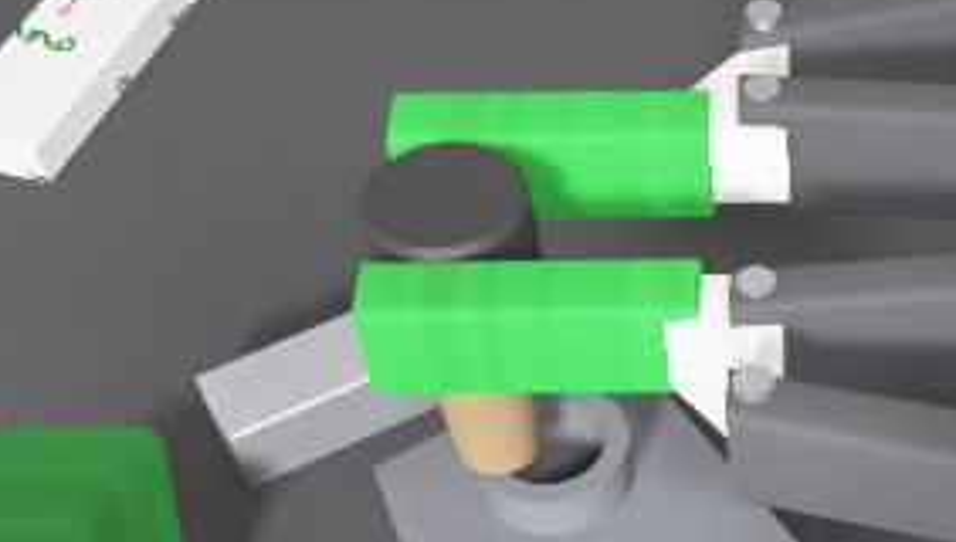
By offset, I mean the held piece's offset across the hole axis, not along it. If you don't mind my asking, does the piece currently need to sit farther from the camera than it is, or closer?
closer

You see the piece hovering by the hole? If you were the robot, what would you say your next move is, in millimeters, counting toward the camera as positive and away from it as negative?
+1.9 mm

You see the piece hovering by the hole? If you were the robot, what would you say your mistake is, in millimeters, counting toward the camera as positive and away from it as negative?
-1.9 mm

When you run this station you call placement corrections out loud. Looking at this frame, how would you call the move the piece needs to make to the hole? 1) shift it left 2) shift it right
2

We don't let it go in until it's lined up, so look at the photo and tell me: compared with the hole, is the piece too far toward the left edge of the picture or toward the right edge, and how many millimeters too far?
Toward the left edge, 6.8 mm

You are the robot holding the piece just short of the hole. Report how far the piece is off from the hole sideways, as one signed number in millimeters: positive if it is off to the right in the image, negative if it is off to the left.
-6.8 mm
